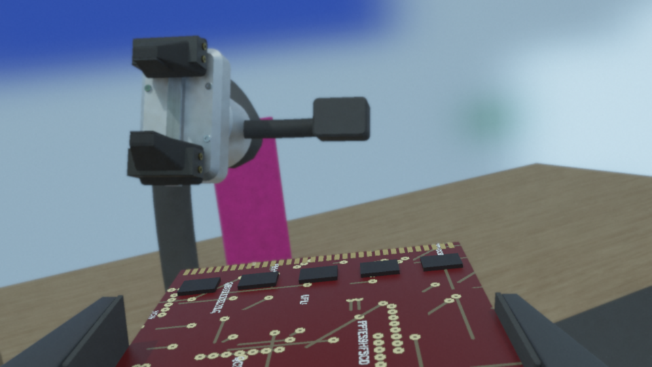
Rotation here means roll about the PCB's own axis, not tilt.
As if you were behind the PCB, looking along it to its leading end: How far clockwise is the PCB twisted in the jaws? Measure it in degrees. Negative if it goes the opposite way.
-5.8
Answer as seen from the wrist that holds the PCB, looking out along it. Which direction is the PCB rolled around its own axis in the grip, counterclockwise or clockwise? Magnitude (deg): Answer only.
counterclockwise, 5.8°
